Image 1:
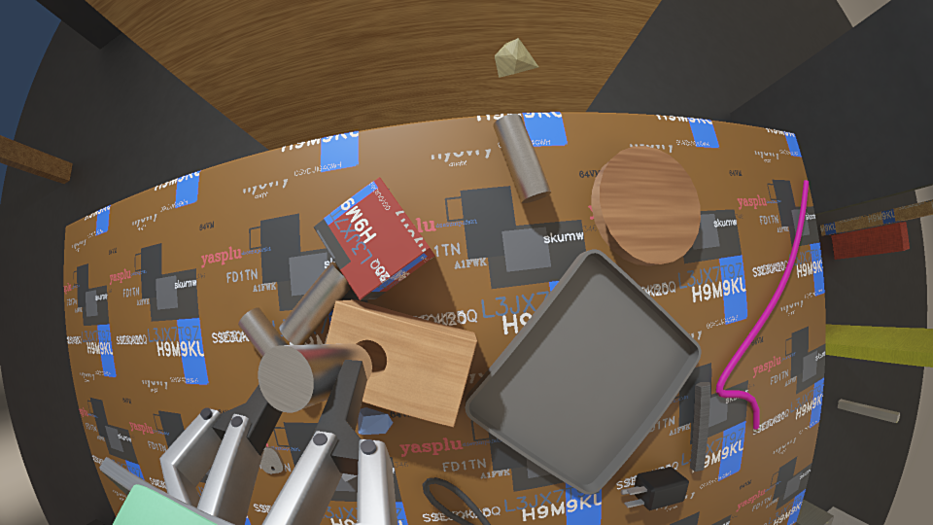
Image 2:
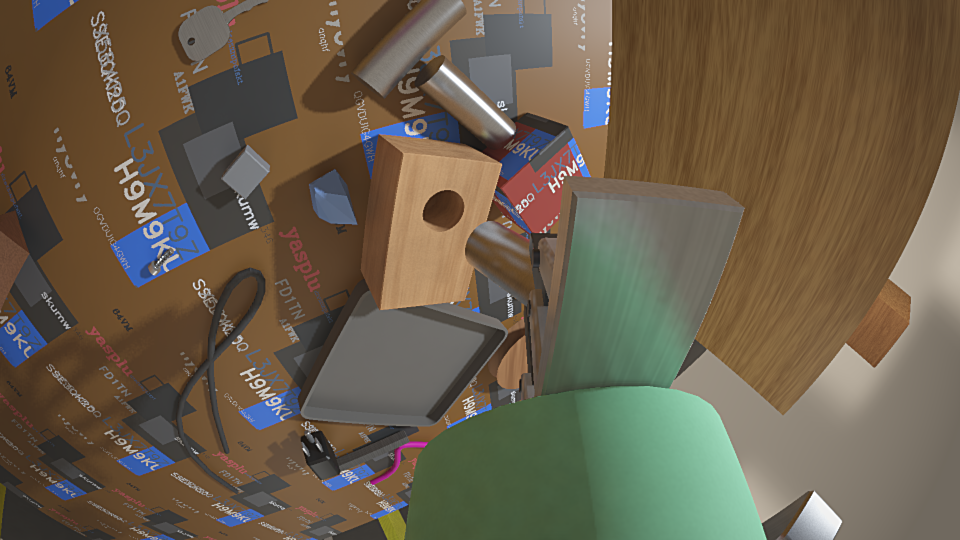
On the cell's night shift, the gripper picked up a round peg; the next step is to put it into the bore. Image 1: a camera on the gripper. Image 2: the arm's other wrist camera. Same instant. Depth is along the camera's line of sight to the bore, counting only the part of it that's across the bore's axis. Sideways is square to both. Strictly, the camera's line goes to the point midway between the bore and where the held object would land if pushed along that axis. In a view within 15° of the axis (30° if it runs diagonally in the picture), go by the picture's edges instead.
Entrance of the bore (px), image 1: (368, 359)
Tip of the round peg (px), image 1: (350, 365)
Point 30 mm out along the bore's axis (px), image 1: (352, 370)
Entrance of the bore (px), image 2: (443, 211)
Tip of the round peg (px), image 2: (486, 244)
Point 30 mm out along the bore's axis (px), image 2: (472, 238)
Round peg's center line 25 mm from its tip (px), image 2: (525, 270)
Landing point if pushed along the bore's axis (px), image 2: (450, 211)
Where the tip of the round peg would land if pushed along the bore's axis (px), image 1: (369, 353)

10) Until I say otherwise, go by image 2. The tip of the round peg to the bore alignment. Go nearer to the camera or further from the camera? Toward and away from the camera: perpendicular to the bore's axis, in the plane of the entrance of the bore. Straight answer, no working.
Nearer

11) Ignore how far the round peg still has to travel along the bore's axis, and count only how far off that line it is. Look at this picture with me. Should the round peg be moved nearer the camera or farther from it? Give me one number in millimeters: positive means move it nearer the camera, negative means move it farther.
+3.0 mm

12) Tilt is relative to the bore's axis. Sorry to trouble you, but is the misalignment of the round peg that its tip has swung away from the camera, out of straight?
No

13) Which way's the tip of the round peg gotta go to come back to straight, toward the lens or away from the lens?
Away

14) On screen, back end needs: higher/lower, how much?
Lower, 7°

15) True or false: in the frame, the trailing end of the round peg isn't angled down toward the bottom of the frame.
True
